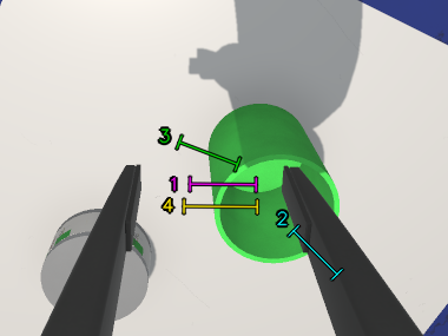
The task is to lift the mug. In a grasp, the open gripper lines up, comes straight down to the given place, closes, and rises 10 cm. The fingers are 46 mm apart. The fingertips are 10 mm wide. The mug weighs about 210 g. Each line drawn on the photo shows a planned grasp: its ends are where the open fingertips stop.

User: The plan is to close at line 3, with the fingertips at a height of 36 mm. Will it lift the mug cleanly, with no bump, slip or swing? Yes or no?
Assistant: Yes
